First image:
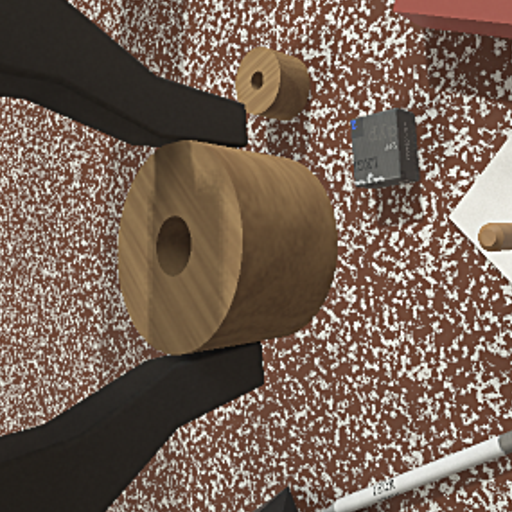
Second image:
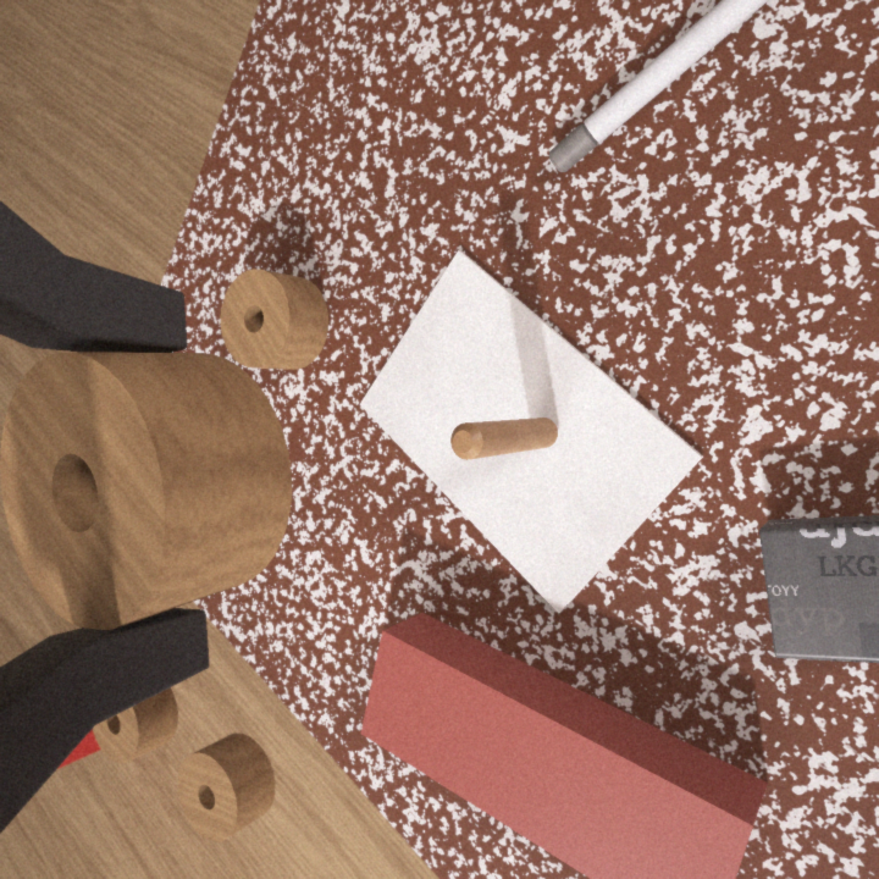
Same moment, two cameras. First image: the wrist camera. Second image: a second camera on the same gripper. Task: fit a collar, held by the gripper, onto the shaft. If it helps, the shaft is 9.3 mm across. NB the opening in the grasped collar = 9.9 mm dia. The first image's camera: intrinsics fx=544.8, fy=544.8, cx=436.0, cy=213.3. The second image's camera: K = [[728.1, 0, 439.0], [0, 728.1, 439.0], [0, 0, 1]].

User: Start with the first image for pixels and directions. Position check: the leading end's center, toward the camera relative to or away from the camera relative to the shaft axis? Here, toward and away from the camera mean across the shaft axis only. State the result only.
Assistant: away
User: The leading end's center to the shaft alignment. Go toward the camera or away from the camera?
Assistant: toward
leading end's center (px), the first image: [272, 246]
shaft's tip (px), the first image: [487, 237]
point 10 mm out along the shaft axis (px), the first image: [472, 238]
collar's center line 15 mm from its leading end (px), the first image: [203, 246]
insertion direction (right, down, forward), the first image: [0.54, 0.02, 0.84]
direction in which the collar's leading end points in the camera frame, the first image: [0.54, 0.06, 0.84]
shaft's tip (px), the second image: [462, 441]
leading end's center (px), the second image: [206, 471]
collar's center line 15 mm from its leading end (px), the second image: [114, 486]
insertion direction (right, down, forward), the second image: [0.54, -0.05, 0.84]
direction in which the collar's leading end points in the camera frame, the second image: [0.53, -0.10, 0.84]
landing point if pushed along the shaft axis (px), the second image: [478, 440]
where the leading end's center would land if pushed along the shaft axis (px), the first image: [475, 237]
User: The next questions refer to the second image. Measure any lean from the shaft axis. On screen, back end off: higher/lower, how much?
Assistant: Lower, 2°
